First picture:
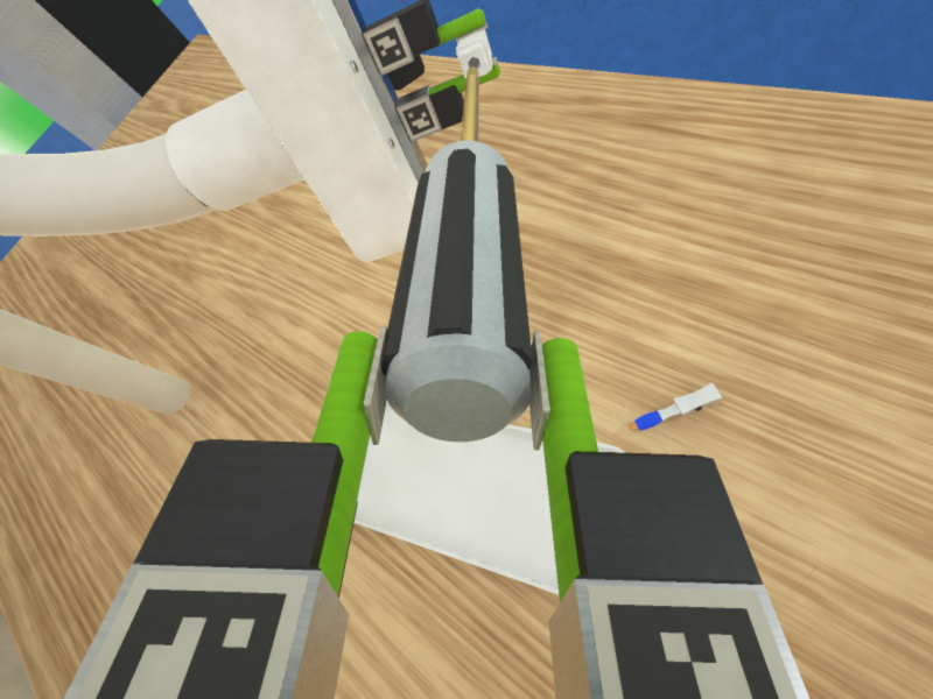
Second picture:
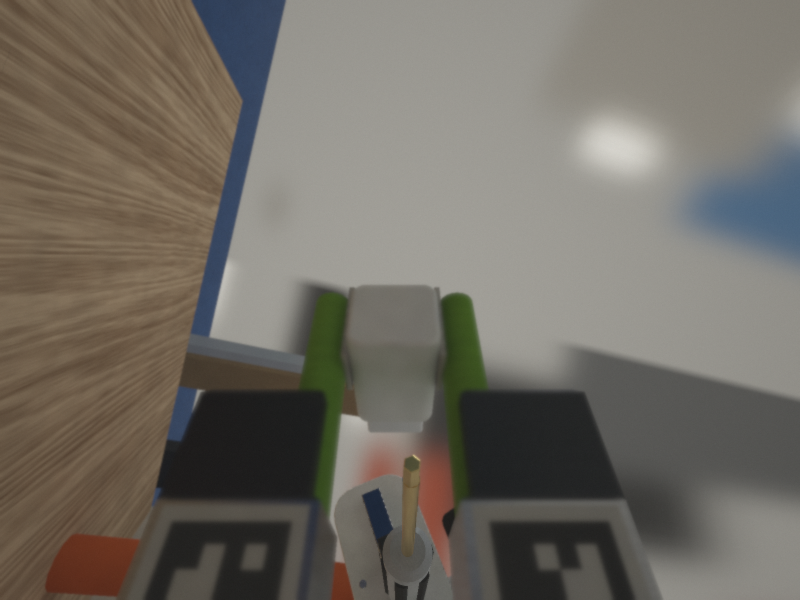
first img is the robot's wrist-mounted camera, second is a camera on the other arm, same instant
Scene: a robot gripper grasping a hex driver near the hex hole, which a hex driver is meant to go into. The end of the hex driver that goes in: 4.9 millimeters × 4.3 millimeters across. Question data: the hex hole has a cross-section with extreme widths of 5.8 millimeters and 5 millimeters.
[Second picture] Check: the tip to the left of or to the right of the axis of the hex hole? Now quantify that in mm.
4.0 mm right
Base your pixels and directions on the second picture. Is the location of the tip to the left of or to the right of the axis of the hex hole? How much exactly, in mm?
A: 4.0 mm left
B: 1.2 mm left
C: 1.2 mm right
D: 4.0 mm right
D
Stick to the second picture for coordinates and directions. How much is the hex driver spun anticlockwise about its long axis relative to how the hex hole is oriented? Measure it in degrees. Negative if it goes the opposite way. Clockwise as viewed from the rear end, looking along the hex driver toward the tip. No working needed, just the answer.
-22
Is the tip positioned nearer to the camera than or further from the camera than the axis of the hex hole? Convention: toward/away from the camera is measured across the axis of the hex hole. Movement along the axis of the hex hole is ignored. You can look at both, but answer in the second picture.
Further
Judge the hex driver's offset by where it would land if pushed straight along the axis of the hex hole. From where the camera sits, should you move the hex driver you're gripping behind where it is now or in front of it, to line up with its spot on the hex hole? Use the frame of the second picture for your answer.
In front
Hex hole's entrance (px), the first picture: (474, 64)
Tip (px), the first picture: (472, 73)
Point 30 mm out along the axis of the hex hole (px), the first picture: (473, 87)
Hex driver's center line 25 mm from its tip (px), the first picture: (471, 96)
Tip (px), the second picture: (412, 463)
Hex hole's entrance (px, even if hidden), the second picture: (395, 410)
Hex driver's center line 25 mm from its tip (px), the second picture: (410, 498)
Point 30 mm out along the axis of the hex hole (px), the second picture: (396, 470)
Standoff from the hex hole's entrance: 28.7 mm
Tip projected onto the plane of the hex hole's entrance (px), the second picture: (415, 405)
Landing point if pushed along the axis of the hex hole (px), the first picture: (473, 52)
